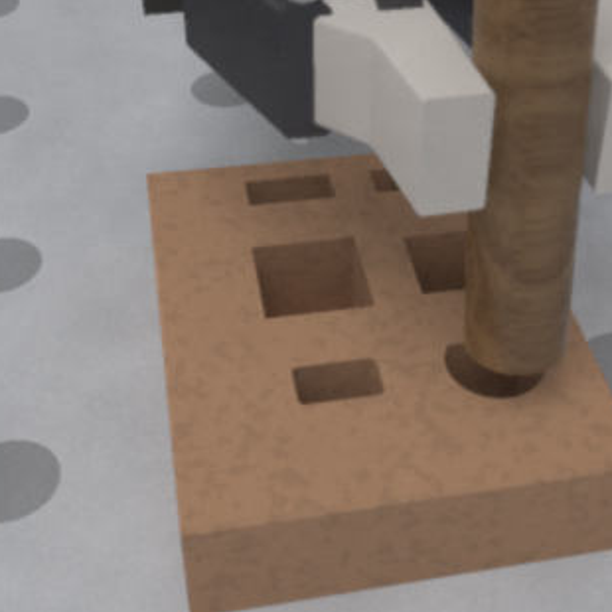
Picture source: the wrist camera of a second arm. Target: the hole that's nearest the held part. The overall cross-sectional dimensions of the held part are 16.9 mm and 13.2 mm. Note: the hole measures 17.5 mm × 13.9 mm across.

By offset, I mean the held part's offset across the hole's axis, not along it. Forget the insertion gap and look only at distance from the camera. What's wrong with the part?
Too close to the camera.
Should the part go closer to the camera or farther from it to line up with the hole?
Farther
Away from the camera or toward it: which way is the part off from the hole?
toward
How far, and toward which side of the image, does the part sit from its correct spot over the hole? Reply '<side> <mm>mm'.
right 3mm
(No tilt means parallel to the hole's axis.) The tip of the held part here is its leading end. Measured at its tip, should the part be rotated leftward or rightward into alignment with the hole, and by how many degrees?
Leftward, 4°
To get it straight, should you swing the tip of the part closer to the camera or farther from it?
farther
